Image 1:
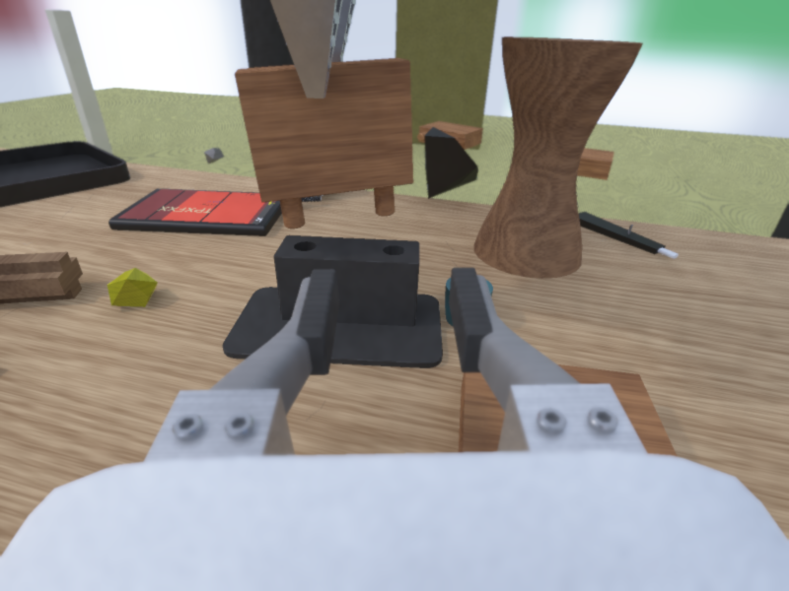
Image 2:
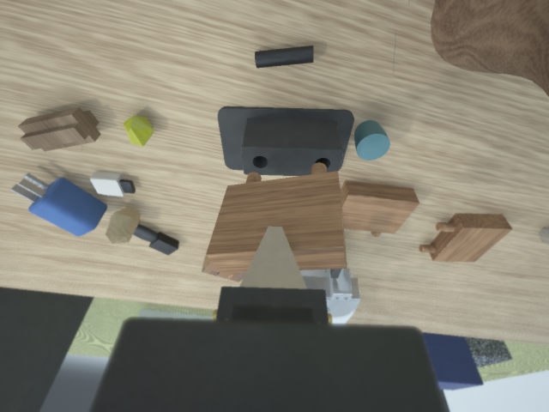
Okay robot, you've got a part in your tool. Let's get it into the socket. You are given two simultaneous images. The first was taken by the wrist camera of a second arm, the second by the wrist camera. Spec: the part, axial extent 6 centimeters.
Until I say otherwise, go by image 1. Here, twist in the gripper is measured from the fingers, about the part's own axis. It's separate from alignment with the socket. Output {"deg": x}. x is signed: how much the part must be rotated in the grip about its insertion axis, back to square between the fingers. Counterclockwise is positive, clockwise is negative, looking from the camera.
{"deg": -17}

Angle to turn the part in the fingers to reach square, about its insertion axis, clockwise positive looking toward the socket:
+17°

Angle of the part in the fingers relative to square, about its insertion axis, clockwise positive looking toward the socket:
-17°

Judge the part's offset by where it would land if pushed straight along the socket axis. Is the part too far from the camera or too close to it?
Too far from the camera, by 3 mm.

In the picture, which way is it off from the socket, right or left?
left

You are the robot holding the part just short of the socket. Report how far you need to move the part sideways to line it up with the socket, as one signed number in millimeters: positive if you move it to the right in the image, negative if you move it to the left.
+3 mm

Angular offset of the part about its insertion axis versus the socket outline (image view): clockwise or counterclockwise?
counterclockwise

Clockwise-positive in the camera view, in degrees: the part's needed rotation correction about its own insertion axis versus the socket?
17°

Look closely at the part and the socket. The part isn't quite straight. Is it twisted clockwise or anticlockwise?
anticlockwise

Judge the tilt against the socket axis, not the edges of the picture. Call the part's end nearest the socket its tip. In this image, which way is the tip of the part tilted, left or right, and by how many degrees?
Right, 5 degrees
